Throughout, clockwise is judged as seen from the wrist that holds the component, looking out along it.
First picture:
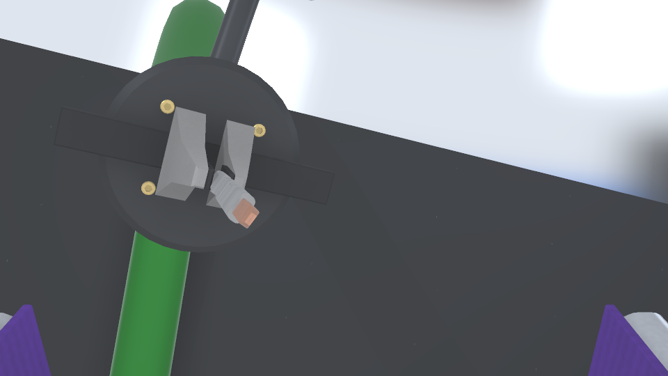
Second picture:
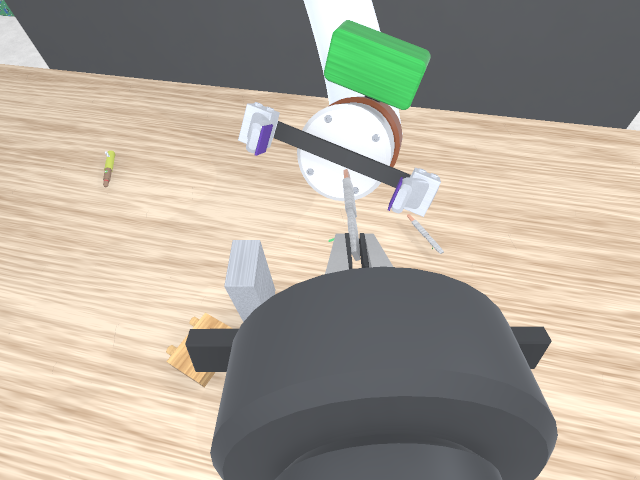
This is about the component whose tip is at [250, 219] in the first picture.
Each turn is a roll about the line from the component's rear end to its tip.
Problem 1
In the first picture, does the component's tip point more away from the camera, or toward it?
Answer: Toward
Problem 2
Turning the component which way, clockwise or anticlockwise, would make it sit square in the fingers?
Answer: Clockwise
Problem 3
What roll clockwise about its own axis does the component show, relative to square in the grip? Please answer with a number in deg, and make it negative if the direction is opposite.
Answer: -23
